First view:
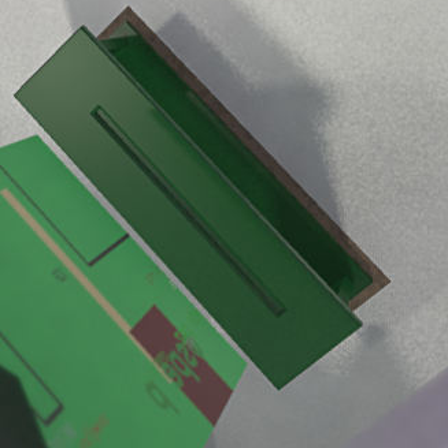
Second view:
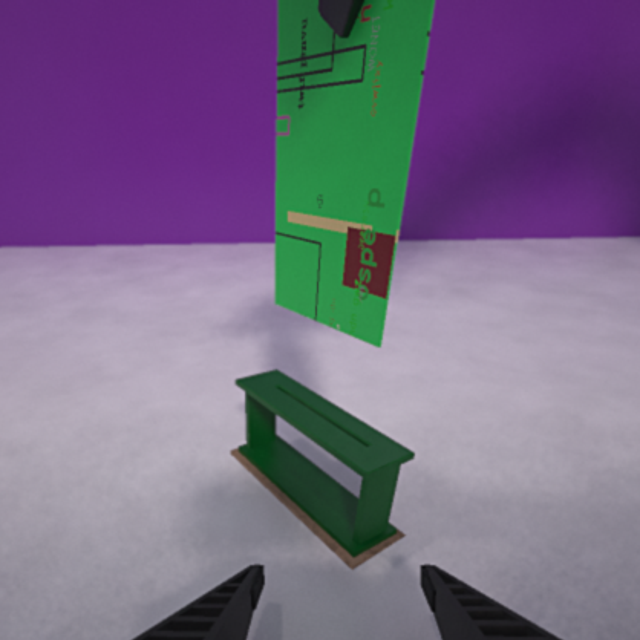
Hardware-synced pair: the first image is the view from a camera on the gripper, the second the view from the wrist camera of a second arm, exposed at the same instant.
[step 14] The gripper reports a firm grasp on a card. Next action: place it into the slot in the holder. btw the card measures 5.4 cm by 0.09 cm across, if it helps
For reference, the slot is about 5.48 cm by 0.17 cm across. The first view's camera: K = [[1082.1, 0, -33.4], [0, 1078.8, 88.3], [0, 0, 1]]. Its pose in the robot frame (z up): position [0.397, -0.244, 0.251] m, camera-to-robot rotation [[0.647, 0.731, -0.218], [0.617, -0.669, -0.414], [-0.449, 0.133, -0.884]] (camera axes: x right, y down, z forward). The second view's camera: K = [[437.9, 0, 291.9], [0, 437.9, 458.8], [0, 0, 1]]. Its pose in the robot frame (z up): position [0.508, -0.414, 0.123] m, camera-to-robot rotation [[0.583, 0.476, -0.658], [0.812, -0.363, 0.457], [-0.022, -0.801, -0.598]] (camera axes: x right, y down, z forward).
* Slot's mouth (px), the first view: (185, 208)
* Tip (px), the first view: (137, 246)
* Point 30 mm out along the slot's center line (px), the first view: (149, 239)
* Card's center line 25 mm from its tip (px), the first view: (96, 281)
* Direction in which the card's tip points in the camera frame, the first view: [0.40, -0.09, 0.91]
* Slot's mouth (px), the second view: (318, 412)
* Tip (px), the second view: (321, 323)
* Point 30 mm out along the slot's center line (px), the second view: (324, 333)
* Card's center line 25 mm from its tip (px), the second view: (327, 240)
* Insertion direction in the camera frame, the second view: [-0.04, 0.82, 0.56]
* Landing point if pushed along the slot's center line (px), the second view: (314, 412)
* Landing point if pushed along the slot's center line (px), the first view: (180, 211)

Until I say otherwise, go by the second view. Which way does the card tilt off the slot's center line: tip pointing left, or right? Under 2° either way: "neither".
neither

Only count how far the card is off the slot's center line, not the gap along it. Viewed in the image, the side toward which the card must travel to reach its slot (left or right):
Right

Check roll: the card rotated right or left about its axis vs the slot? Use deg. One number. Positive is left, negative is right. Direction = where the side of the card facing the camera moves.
-0.7
